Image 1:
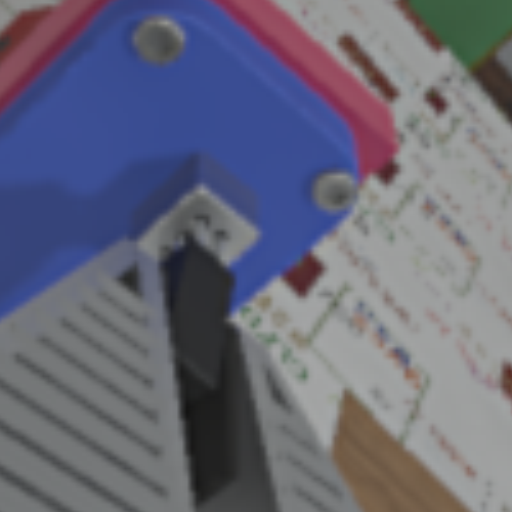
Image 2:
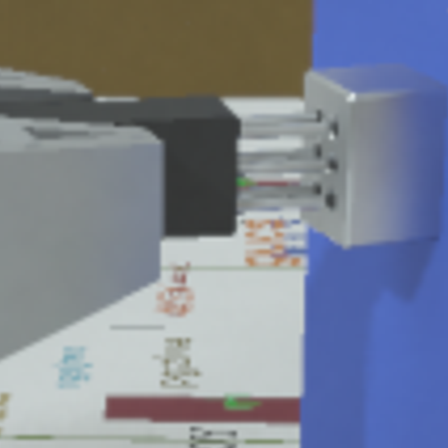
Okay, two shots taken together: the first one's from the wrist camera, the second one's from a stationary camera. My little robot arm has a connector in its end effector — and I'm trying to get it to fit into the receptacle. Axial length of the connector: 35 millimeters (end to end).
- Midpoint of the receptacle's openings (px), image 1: (193, 245)
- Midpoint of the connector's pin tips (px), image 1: (192, 246)
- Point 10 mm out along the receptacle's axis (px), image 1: (192, 289)
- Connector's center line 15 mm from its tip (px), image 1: (178, 303)
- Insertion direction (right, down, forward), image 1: [-0.07, -0.63, 0.77]
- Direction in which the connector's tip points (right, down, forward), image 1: [0.02, -0.55, 0.84]
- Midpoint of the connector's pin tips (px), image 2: (318, 159)
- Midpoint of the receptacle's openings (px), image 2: (324, 159)
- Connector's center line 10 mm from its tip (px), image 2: (218, 165)
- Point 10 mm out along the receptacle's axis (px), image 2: (229, 169)
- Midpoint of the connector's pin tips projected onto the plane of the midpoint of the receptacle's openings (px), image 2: (323, 159)
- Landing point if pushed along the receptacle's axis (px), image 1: (192, 244)

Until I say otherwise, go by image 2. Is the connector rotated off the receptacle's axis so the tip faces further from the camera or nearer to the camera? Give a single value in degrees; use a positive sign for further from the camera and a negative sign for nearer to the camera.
-7.5

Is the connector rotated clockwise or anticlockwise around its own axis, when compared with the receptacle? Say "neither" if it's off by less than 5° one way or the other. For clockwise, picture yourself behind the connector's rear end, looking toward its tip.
neither
